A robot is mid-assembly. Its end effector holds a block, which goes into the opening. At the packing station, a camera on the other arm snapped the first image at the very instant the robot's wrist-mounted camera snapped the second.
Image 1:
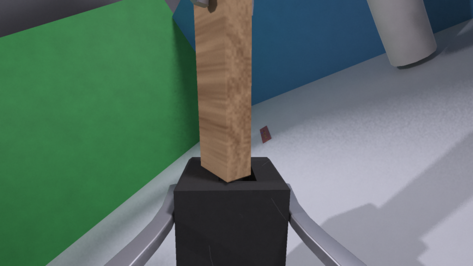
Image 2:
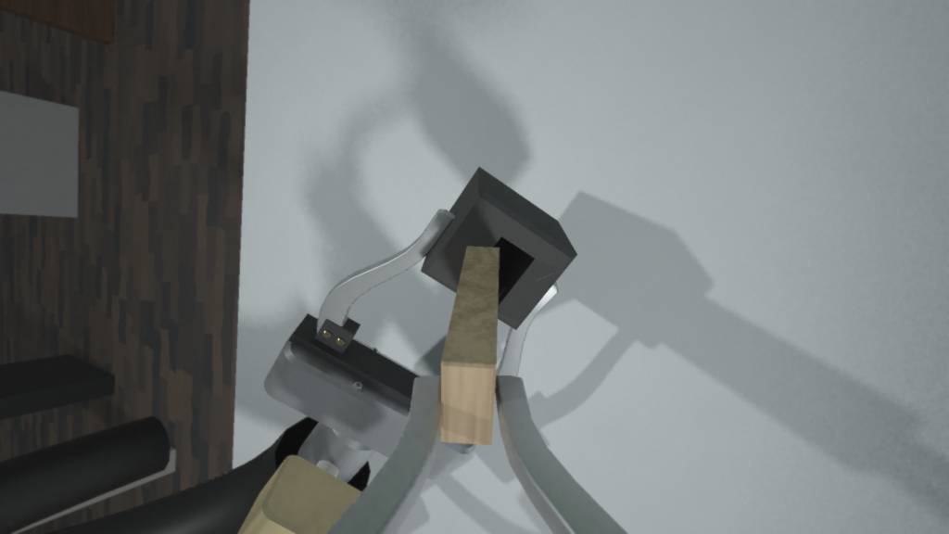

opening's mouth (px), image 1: (235, 169)
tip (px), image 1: (224, 171)
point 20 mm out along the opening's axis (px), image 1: (236, 132)
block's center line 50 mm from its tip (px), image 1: (222, 68)
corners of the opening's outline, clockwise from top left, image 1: (219, 161), (249, 161), (256, 180), (218, 181)
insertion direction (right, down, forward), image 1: [-0.02, 0.98, 0.19]
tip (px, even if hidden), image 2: (482, 273)
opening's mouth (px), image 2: (498, 274)
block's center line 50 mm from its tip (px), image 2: (475, 333)
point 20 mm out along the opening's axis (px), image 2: (500, 293)
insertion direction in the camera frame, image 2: [0.02, -0.37, 0.93]
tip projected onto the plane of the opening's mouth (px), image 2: (482, 273)
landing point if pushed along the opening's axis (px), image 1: (224, 172)

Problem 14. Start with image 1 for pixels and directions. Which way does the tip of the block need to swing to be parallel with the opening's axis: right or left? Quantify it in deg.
left, 1°

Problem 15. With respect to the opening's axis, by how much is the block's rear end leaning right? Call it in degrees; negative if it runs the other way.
-1

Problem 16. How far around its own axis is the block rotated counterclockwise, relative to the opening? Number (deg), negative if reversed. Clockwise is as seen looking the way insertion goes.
32

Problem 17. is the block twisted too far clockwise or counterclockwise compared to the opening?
counterclockwise

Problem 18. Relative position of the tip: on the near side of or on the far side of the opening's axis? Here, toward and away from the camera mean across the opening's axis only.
near side

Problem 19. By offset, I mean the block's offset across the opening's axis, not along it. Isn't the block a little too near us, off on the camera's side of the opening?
Yes

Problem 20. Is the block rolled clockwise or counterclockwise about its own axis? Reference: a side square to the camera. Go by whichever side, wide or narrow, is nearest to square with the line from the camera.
counterclockwise

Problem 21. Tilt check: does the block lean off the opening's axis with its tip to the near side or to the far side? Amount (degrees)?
far side, 2°

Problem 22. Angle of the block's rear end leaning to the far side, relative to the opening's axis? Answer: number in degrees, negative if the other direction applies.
-2

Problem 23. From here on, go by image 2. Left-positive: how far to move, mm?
-7 mm

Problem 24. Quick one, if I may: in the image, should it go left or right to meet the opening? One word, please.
right

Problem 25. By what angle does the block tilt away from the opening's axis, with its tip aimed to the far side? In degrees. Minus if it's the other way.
-1
